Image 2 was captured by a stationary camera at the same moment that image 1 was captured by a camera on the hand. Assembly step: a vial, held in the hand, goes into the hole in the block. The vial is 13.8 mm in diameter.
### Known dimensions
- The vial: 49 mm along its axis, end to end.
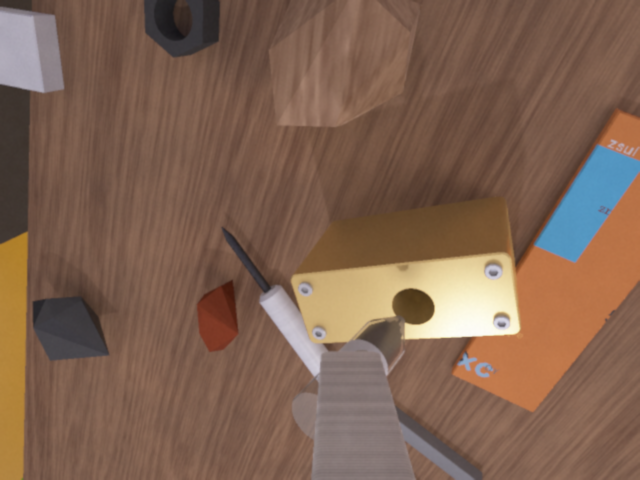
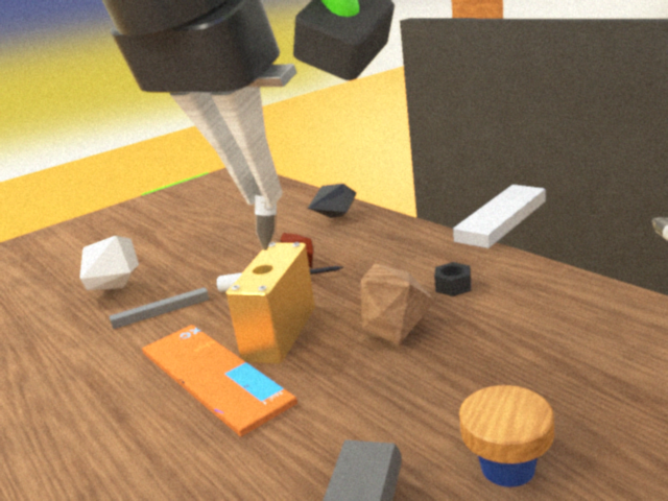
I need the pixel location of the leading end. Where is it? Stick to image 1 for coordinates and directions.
(399, 320)
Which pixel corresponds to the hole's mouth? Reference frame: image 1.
(413, 306)
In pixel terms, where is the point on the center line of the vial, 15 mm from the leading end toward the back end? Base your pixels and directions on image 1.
(379, 344)
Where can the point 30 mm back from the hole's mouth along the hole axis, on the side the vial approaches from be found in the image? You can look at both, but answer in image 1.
(398, 362)
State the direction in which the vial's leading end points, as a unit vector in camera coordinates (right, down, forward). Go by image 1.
[0.52, -0.33, 0.79]
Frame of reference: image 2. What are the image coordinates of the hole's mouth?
(262, 269)
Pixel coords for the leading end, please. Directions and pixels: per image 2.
(265, 249)
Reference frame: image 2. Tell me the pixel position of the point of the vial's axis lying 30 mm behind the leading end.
(265, 205)
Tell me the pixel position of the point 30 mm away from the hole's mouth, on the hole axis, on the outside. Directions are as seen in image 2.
(254, 228)
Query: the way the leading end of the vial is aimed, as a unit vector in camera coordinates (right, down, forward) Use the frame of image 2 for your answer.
[-0.03, 0.97, 0.25]
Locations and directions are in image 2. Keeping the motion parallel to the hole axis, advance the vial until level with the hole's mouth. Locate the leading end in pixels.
(268, 268)
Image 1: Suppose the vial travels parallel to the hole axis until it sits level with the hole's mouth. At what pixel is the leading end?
(406, 297)
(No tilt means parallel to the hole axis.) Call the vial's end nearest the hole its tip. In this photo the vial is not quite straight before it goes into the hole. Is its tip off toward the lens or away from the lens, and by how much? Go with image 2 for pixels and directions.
Toward the lens, 9°
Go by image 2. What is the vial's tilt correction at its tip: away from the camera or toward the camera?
The tip needs 9° away from the camera.
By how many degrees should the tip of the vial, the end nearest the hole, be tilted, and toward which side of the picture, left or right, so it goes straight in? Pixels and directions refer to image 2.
11° to the right
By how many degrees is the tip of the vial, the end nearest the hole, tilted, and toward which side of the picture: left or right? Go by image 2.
11° to the left
